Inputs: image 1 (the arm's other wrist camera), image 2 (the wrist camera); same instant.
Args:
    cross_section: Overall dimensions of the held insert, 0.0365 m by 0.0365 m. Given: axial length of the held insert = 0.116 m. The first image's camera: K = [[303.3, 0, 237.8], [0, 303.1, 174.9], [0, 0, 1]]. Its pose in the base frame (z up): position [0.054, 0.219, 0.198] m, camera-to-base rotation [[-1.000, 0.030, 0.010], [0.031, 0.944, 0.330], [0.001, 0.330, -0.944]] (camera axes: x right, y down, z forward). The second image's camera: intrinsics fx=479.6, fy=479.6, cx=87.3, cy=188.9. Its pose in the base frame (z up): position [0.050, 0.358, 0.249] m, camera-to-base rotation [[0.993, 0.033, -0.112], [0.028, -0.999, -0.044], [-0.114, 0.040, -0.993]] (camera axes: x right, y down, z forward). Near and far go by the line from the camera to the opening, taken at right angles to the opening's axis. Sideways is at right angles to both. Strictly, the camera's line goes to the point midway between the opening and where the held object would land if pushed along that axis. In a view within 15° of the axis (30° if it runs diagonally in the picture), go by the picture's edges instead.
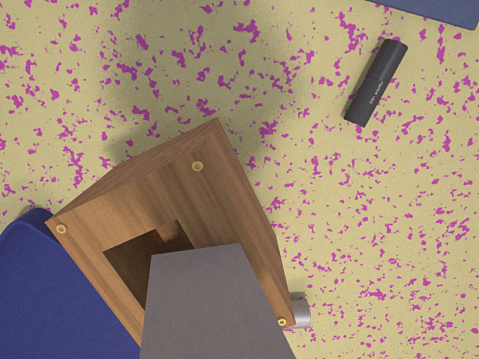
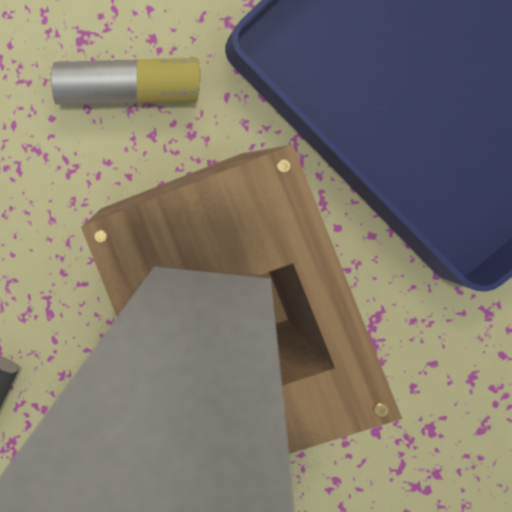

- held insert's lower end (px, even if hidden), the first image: (199, 285)
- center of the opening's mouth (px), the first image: (160, 269)
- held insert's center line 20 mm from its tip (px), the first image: (204, 316)
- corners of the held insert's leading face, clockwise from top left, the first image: (155, 255), (236, 244), (239, 311), (163, 325)
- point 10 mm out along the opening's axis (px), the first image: (155, 283)
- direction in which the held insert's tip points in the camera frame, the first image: [-0.21, -0.23, 0.95]
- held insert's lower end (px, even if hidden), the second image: (208, 325)
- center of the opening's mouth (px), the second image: (259, 334)
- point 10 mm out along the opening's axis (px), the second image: (267, 345)
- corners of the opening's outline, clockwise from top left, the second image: (186, 301), (293, 262), (335, 368), (226, 403)
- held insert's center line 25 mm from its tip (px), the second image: (200, 359)
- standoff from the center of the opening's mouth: 6.6 mm
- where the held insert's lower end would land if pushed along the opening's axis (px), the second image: (205, 318)
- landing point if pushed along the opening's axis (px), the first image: (201, 275)

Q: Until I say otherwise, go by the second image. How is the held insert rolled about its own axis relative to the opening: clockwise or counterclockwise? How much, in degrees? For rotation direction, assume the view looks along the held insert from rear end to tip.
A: 24 degrees clockwise

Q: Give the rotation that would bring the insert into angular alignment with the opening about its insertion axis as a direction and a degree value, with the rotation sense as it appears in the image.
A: anticlockwise 24 deg

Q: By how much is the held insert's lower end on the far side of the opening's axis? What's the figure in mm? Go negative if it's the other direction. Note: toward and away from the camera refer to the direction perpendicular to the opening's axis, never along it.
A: -13.0

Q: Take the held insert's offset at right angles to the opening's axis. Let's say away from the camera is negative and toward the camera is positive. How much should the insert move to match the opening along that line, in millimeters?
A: -13.0 mm

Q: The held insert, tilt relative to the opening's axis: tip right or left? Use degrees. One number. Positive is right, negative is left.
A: 13

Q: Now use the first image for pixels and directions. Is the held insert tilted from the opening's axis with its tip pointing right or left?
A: left

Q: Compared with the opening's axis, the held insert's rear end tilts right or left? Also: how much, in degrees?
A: 10 degrees right
